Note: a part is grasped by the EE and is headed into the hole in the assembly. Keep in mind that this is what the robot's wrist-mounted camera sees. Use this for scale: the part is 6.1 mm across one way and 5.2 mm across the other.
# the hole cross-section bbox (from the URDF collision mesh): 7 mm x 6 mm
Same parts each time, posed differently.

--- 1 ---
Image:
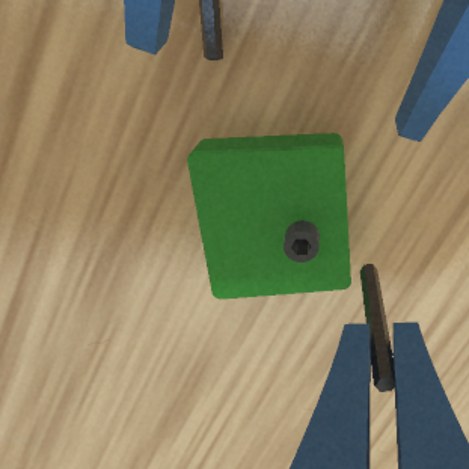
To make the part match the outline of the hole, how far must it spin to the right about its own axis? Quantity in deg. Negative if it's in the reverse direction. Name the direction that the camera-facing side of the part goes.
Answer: 0
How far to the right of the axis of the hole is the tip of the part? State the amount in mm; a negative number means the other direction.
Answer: 22.3
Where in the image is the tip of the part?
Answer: [368, 270]
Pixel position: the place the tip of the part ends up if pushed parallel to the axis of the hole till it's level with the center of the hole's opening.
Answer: [367, 265]

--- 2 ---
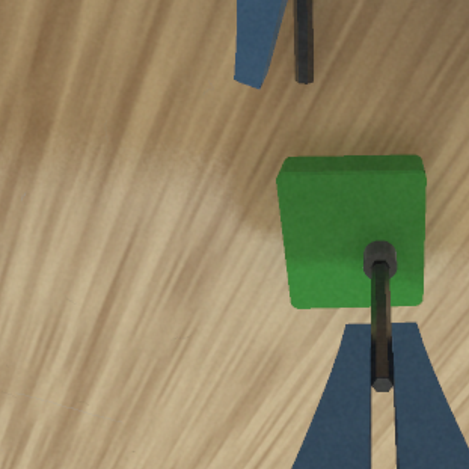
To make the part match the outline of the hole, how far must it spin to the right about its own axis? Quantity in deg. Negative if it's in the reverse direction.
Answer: 0
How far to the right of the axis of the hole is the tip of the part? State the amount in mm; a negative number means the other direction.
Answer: 0.0
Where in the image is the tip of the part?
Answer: [380, 269]
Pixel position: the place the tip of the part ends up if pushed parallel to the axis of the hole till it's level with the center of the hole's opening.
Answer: [380, 267]

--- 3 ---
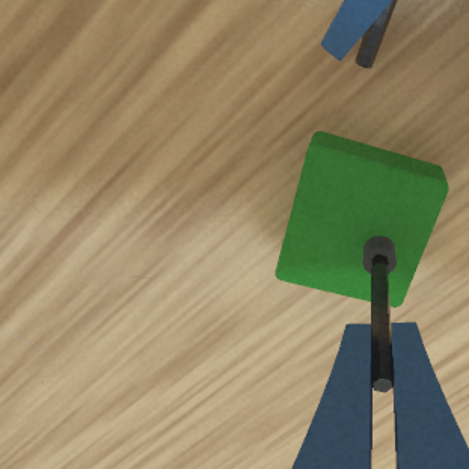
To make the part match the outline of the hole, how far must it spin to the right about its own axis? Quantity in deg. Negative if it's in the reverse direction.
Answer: 0
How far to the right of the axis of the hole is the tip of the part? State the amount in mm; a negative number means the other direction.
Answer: 0.0
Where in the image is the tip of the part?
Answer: [379, 269]
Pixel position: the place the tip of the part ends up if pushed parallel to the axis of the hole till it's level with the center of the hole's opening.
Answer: [379, 262]

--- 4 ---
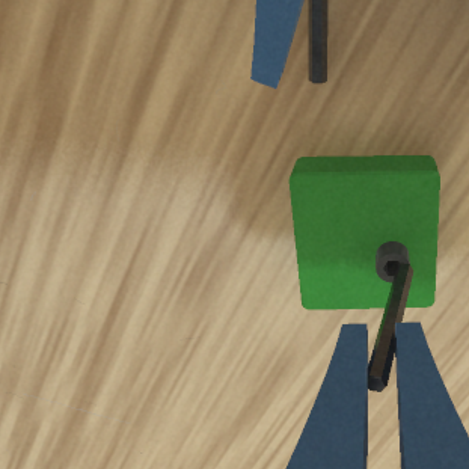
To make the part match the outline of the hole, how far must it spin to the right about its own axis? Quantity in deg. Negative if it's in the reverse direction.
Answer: -2
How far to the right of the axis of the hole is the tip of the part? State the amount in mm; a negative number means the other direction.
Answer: 4.1
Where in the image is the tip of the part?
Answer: [405, 269]
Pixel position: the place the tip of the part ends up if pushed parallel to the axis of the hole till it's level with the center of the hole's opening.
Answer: [405, 268]

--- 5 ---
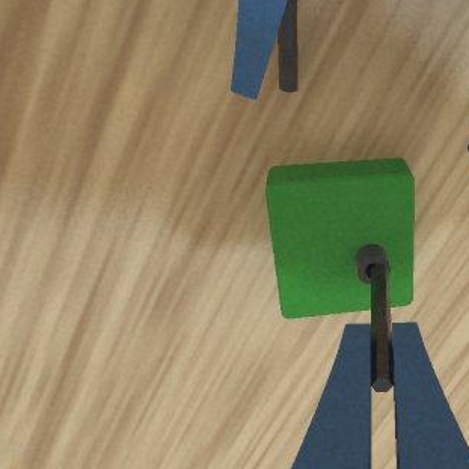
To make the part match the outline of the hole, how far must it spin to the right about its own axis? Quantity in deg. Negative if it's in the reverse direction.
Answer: -6
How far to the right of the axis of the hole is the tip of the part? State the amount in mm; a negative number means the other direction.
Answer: 2.1
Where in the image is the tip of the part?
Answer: [380, 269]
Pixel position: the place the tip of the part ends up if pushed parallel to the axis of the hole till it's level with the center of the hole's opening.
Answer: [378, 264]

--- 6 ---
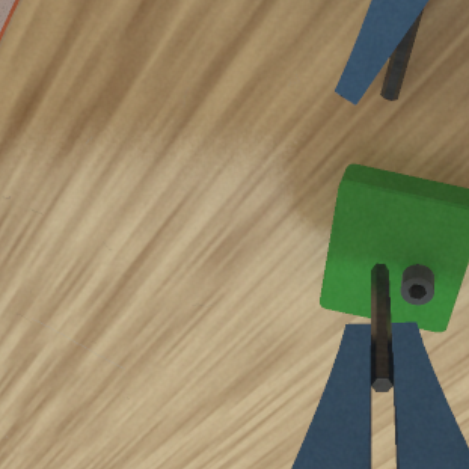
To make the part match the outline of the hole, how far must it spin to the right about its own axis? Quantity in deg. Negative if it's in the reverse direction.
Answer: 9
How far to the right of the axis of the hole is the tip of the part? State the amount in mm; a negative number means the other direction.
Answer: -13.7
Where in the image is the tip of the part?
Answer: [380, 269]
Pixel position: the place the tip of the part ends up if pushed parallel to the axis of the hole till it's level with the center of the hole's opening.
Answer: [380, 268]
